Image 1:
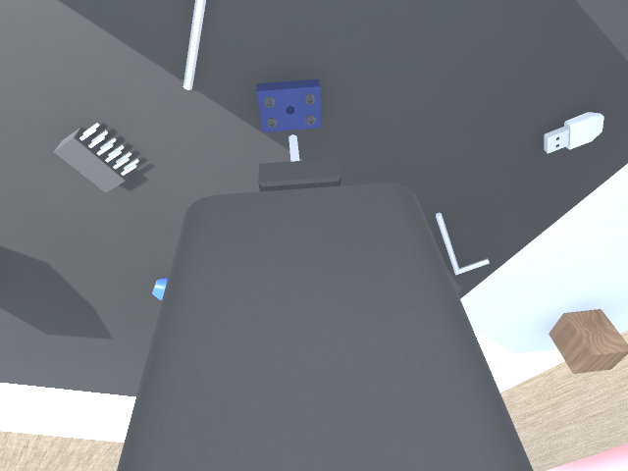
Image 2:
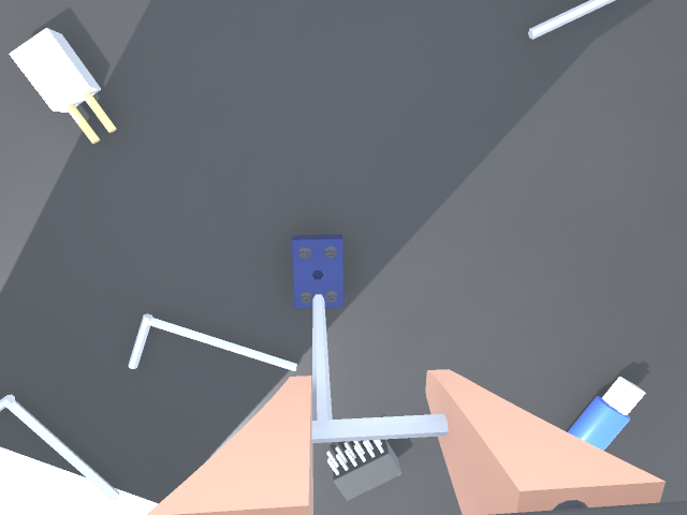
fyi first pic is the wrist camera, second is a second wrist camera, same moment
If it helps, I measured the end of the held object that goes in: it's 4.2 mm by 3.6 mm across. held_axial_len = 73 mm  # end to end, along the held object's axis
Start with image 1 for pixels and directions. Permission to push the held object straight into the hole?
Yes. It's lined up and straight, so push it straight in.
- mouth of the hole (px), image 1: [290, 110]
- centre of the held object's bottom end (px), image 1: [293, 138]
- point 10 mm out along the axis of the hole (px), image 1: [291, 119]
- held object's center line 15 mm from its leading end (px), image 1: [294, 156]
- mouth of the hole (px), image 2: [317, 274]
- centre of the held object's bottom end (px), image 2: [318, 298]
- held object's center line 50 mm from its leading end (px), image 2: [320, 373]
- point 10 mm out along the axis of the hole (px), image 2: [317, 282]
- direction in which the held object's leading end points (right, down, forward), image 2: [-0.07, -0.28, 0.96]
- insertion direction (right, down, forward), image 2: [-0.07, -0.27, 0.96]
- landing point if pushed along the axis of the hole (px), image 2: [317, 275]
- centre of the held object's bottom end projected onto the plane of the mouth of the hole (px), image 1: [290, 110]
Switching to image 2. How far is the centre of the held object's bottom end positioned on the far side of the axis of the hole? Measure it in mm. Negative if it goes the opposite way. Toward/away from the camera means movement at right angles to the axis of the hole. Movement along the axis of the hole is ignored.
+0.1
